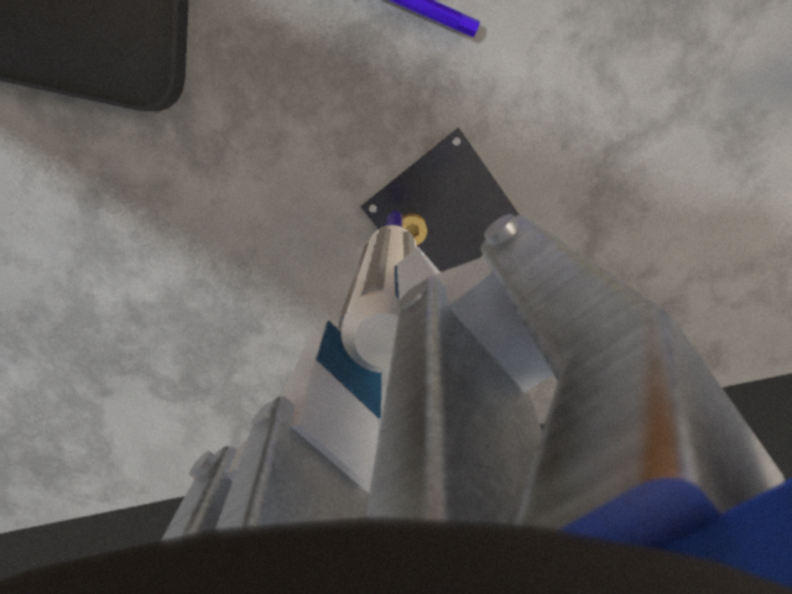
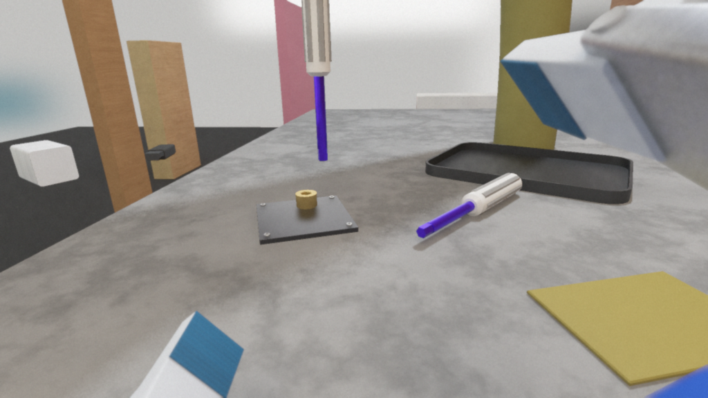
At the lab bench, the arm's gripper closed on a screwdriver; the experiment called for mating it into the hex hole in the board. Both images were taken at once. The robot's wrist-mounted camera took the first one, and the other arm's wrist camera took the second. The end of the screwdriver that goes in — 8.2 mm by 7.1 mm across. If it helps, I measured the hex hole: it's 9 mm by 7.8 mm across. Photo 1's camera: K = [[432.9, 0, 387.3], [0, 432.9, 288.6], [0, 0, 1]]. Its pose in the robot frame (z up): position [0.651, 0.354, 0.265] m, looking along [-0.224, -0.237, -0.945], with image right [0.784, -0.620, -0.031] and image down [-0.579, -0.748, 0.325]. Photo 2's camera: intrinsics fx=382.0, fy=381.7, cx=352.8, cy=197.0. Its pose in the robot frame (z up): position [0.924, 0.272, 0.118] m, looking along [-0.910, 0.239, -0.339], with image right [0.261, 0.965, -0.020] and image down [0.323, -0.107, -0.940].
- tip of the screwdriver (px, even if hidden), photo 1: (395,218)
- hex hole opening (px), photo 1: (411,231)
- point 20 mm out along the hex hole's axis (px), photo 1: (412,238)
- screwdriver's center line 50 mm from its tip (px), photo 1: (393,238)
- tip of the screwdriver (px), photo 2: (323,160)
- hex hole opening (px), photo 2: (306,193)
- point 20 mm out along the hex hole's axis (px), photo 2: (304,169)
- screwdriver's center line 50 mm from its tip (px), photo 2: (319,97)
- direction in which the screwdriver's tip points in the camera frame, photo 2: [0.02, 0.94, 0.34]
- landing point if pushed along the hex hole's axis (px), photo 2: (324,191)
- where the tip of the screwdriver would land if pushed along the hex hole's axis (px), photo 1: (395,210)

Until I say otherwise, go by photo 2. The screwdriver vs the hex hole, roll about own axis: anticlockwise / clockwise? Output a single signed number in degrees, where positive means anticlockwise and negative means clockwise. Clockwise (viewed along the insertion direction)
3

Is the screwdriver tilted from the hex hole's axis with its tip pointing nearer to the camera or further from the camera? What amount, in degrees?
0 degrees

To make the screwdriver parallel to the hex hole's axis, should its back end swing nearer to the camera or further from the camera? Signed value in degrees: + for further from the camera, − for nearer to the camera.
0

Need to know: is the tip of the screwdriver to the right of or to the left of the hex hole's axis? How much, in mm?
right, 15.3 mm

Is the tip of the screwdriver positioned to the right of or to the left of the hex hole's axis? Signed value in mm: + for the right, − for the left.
15.3

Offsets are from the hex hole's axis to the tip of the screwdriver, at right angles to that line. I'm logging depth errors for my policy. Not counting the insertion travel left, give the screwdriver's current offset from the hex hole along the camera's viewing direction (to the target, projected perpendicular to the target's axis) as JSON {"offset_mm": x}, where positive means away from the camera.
{"offset_mm": 2.3}

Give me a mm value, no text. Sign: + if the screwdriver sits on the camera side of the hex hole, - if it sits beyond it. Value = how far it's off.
-2.3
